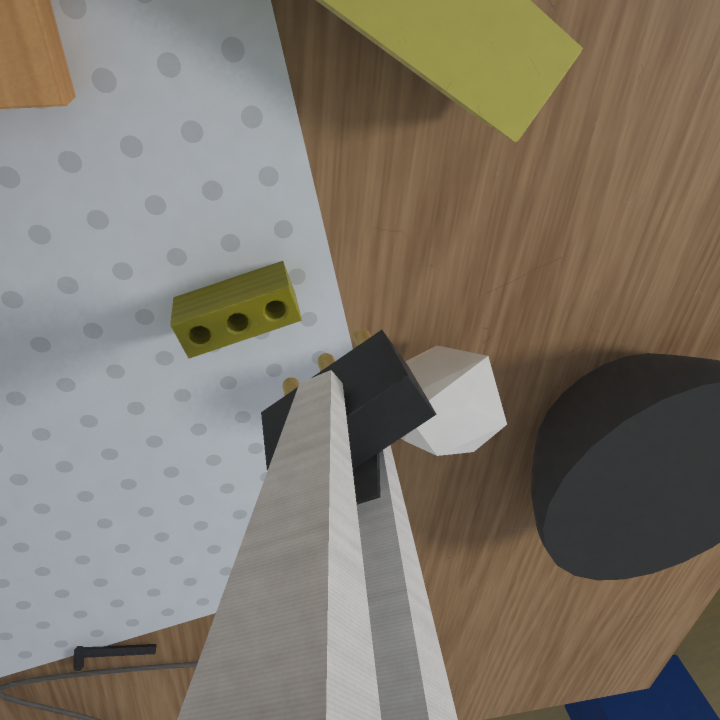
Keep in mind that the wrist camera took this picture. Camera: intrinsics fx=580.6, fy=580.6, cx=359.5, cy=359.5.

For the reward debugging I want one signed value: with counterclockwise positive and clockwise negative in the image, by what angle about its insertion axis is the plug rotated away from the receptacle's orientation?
17°

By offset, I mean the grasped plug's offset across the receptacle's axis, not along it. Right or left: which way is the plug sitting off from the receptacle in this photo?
right

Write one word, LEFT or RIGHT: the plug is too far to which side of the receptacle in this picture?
RIGHT

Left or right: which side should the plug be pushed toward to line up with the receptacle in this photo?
left

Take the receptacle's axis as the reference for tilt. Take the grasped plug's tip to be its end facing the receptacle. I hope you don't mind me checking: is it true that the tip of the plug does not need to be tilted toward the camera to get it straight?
No

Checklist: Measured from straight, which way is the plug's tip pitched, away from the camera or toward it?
The tip is pitched 7° away from the camera.

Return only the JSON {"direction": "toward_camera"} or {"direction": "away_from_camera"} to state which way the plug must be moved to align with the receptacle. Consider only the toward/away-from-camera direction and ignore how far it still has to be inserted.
{"direction": "toward_camera"}

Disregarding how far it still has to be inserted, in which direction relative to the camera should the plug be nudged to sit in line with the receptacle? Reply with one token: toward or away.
toward
